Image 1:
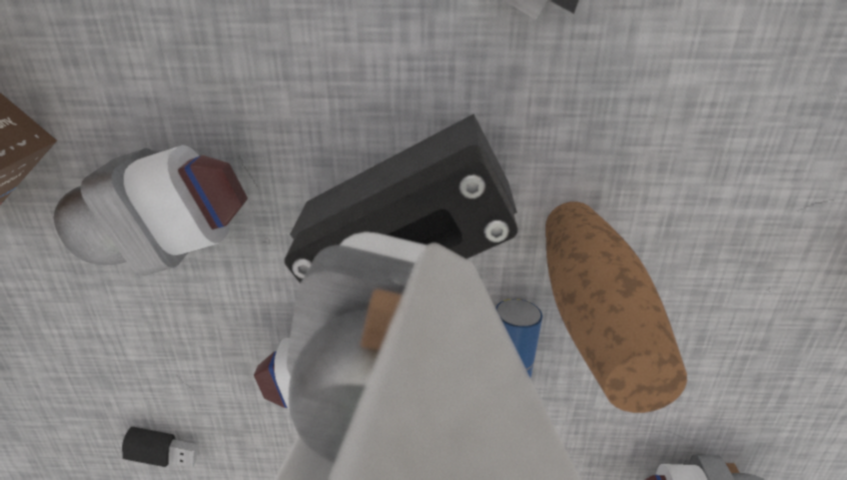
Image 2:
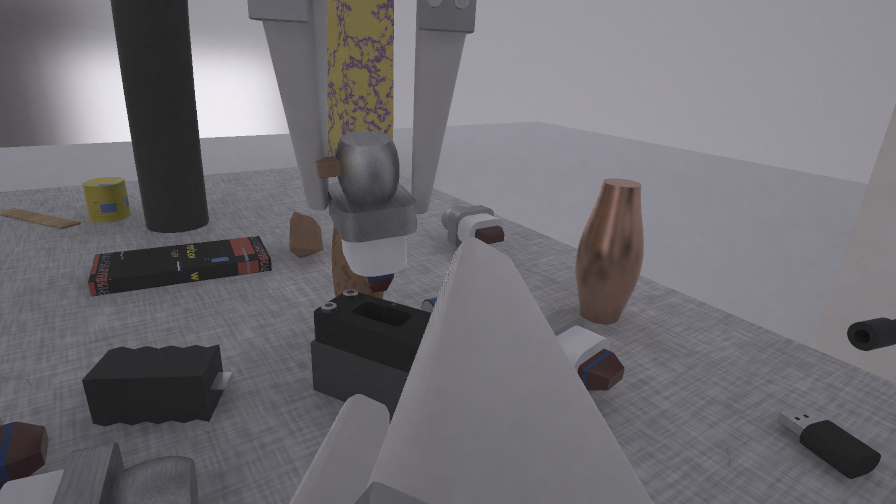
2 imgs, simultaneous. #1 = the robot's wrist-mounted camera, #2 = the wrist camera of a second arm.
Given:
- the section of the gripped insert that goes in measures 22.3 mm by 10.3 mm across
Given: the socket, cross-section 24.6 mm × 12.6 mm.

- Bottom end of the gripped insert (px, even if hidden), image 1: (405, 257)
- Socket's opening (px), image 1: (418, 241)
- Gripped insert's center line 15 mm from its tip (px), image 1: (398, 287)
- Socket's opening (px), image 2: (382, 313)
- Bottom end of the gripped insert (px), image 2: (375, 283)
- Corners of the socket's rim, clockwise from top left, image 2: (349, 312), (366, 301), (414, 314), (399, 327)
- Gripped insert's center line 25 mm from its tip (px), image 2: (372, 227)
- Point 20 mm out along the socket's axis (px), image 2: (382, 270)
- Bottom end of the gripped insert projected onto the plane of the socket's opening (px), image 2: (376, 318)
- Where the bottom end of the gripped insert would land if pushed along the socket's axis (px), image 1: (408, 228)
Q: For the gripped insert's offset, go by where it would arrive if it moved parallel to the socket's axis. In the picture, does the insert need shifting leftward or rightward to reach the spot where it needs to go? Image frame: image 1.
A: It needs shifting rightward.
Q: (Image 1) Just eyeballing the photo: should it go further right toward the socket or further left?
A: It should go further right.
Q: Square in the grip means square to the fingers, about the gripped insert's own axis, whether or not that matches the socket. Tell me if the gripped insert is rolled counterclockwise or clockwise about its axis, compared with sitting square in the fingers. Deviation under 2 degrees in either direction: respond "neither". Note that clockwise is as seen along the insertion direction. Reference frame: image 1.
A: Counterclockwise
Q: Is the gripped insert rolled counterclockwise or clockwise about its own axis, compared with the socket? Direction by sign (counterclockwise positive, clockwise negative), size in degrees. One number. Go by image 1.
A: -42.0
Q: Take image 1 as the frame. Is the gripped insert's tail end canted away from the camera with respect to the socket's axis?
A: No
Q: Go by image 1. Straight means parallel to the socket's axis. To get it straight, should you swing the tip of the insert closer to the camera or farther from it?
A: closer
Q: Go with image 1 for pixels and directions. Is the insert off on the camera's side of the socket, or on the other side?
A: the camera's side
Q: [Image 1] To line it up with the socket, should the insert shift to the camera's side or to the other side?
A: the other side
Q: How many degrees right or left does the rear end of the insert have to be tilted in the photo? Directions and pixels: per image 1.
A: 2.9° right.
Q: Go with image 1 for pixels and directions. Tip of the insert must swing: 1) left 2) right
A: 1
